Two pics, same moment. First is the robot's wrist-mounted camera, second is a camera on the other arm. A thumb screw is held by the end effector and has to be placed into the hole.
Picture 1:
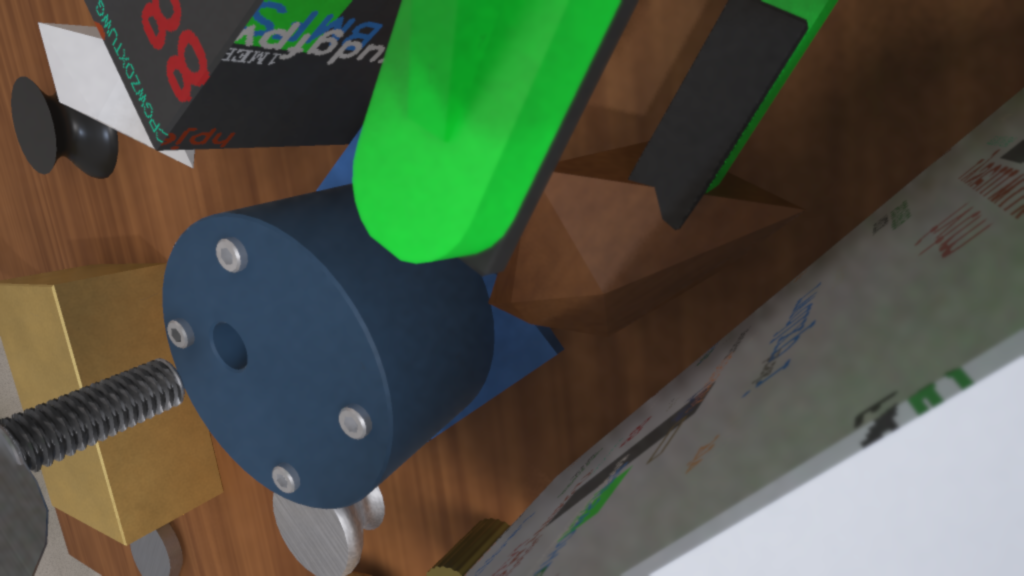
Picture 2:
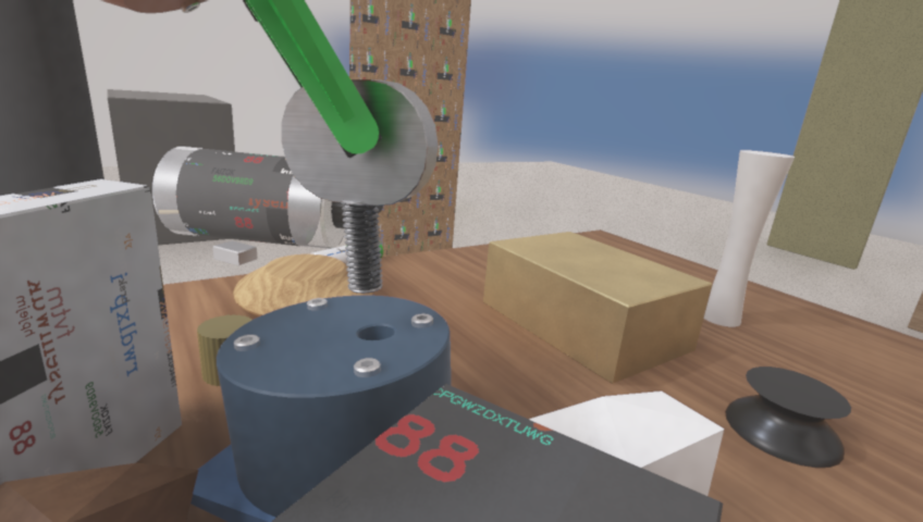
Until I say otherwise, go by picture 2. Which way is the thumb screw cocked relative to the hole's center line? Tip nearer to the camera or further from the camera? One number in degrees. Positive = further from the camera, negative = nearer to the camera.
+2
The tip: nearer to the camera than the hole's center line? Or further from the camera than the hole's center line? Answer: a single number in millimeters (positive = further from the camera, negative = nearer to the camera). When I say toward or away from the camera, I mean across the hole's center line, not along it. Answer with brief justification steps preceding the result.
Picture 2: tip at [365, 287], hole at [376, 331]
Picture 1: tip at [169, 381], hole at [227, 347]
Let g be the gap along the axis, d the offset away from picture 2's camera, and s the offset to the right in picture 2
s ≈ -2.1 mm
In picture 2 it looks 12.9 mm out along the axis: 0.91 g + 0.42 d = 12.9
In picture 1 it looks 1.3 mm across the axis (down is positive): 0.76 d - 0.64 s = 1.3
Solving: g = 14.2 mm, d = -0.1 mm
=> -0.1
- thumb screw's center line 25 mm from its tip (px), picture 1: [8, 450]
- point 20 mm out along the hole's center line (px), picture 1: [130, 390]
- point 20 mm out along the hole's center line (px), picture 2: [371, 267]
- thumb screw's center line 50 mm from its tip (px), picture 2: [353, 104]
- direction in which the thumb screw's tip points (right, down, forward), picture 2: [0.00, 0.95, 0.32]
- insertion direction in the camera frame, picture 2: [0.01, 0.95, 0.30]
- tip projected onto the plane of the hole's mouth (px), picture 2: [369, 332]
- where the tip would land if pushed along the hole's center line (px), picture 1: [234, 351]
